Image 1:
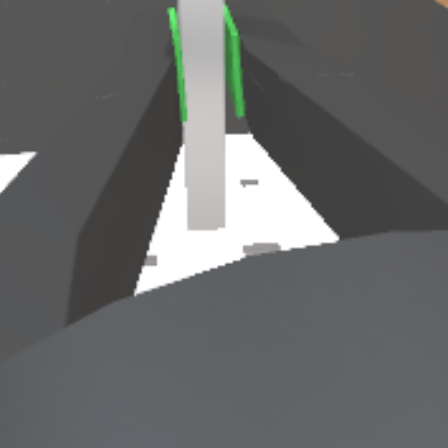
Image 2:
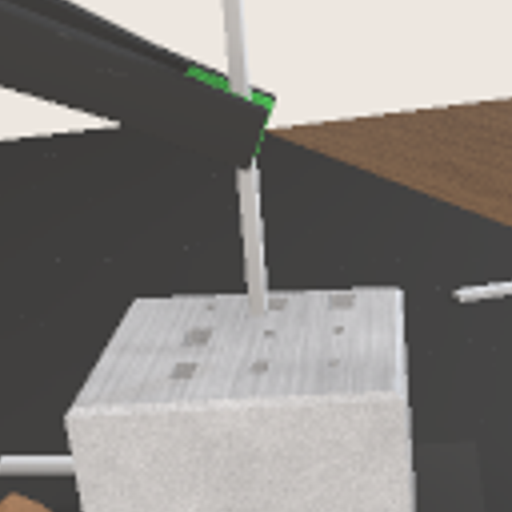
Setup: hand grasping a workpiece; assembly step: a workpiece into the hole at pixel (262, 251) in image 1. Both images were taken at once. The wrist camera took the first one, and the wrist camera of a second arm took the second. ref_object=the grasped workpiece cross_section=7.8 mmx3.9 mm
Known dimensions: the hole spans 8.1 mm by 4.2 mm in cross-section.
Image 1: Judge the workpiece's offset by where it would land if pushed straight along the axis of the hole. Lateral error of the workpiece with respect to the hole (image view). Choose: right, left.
Left
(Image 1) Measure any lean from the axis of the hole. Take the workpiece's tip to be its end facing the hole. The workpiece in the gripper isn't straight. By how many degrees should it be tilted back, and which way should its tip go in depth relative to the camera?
2°, tip away from the camera
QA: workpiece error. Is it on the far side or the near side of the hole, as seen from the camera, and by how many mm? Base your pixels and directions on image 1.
Near side, 1.2 mm
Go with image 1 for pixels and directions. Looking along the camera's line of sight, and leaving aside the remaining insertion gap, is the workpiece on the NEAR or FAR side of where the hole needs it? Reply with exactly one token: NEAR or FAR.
NEAR
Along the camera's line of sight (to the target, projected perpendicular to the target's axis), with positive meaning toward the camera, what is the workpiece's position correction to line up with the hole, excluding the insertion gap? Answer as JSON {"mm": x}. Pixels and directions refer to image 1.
{"mm": -1.2}
